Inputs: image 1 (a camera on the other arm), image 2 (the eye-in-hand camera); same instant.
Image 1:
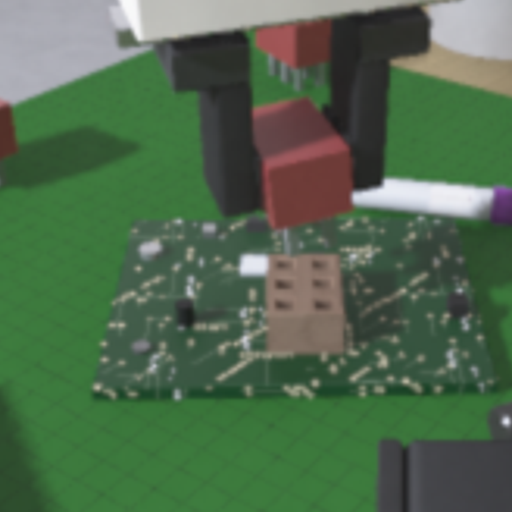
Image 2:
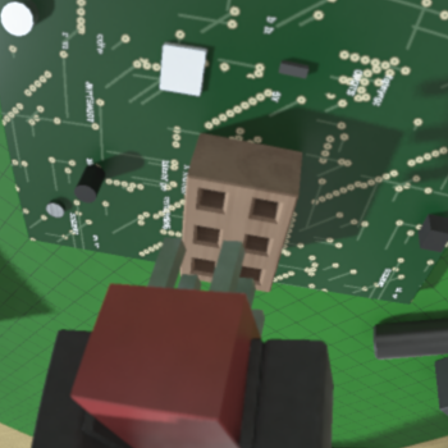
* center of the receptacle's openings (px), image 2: (232, 241)
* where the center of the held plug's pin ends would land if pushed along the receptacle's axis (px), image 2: (229, 223)
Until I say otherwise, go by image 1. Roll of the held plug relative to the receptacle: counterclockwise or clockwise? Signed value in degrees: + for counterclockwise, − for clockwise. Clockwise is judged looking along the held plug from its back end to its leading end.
18
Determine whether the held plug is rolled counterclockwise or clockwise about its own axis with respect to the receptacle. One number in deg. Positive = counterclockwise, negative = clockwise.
18
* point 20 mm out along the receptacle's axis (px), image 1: (304, 228)
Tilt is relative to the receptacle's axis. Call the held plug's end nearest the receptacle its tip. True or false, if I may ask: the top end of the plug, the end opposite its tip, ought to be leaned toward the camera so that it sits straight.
False
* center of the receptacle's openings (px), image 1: (304, 282)
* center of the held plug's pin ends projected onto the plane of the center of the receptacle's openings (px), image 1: (299, 272)
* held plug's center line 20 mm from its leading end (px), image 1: (293, 175)
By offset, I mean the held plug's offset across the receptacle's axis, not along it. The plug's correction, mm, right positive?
1.5 mm
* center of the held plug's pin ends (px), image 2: (218, 281)
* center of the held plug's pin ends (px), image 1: (299, 229)
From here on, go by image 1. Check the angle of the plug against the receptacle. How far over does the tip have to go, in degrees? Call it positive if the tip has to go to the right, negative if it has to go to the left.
-5°
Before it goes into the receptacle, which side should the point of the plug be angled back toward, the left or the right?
It should be angled back toward the left.
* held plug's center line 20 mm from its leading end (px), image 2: (195, 368)
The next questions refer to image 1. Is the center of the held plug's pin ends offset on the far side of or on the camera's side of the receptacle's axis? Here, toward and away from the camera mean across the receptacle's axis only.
far side
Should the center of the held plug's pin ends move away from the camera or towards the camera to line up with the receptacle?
towards
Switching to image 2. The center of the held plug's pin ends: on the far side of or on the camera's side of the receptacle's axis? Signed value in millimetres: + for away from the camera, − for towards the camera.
-5.8
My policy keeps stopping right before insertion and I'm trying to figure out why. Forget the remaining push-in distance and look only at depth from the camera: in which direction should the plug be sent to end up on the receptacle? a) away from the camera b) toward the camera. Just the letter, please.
a
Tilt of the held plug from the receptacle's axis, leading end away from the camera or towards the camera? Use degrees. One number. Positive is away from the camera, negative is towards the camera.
-4
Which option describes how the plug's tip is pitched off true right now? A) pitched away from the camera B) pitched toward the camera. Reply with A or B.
B
